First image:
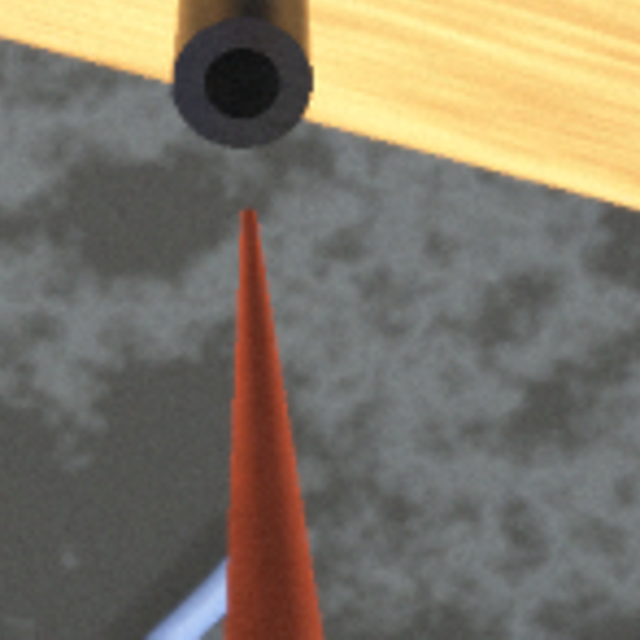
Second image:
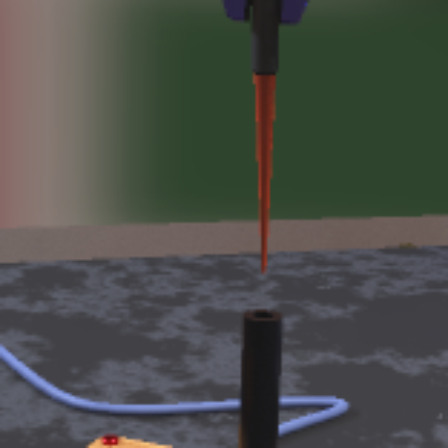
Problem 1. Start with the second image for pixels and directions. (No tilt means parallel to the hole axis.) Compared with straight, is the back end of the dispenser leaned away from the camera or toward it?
Toward the camera
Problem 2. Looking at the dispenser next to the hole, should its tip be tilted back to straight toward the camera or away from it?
Its tip should be tilted back toward the camera.
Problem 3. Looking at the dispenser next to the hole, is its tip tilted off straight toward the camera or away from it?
Its tip is tilted off away from the camera.
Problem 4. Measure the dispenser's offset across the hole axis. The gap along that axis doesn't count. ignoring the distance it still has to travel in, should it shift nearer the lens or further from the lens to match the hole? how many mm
nearer the lens, 5 mm
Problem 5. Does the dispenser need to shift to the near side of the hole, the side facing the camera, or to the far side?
near
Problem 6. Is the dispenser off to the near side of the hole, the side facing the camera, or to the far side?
far
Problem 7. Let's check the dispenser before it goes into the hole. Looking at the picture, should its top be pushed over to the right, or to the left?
Right
